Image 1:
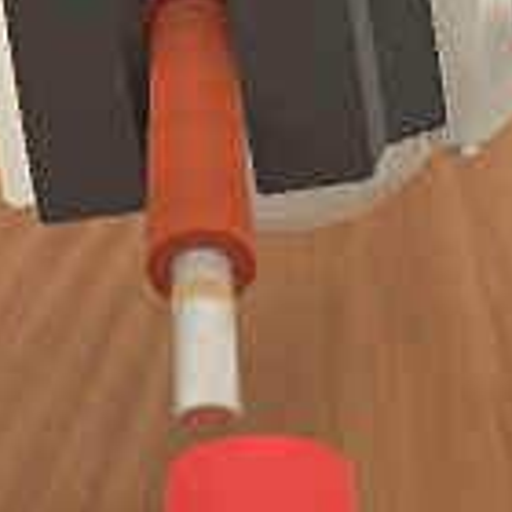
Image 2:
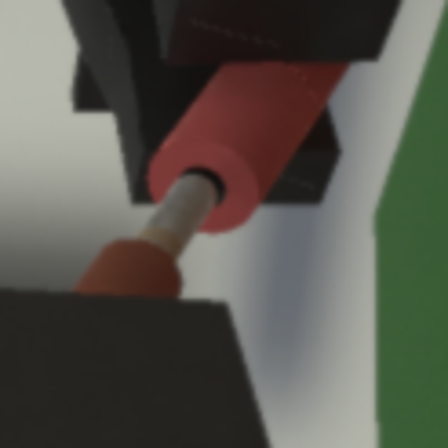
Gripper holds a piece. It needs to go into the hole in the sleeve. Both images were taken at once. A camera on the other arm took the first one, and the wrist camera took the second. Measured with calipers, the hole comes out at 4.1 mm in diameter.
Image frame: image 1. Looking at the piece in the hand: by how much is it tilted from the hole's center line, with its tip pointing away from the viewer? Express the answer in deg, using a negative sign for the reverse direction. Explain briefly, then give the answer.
Tip at [208, 422]
30 mm back along its center line: [195, 108]
If it were straight, that would be at [216, 99]
The difference has a component of 8.5 px away from the viewer
At about 9.89 px/mm, that's 8.5 / 9.89 = 0.9 mm
Its back end leans asin(0.9 / 30) = 2° that way, so its tip points toward the viewer
So: -2
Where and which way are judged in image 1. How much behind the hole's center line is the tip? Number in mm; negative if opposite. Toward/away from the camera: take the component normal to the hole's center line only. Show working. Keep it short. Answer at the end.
Image 1: tip at [208, 422], hole at [260, 484]
Image 2: tip at [194, 193], hole at [202, 187]
Let g be the gap along the axis, d the offset away from image 1's camera, and s the offset to the right in image 1
s ≈ -2.9 mm
In image 1 it looks 3.6 mm out along the axis: 0.87 g - 0.49 d - 0.02 s = 3.6
In image 2 it looks -0.2 mm across the axis (right is positive): 0.96 d + 0.28 s = -0.2
Solving: g = 4.4 mm, d = 0.6 mm
So: 0.6
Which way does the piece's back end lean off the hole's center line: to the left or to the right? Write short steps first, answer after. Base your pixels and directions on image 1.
Tip at [208, 422]
30 mm back along its center line: [195, 108]
If it were straight, that would be at [216, 99]
The difference has a component of 21.0 px to the left
At about 12.58 px/mm, that's 21.0 / 12.58 = 1.7 mm
Its back end leans asin(1.7 / 30) = 3° that way, so its tip points to the right
So: left
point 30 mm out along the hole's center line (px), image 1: [253, 130]
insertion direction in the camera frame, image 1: [0.02, 0.64, -0.77]
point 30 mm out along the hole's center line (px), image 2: [46, 408]
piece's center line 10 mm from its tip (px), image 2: [149, 260]
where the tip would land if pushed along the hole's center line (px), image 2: [215, 163]
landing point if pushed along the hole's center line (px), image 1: [207, 489]
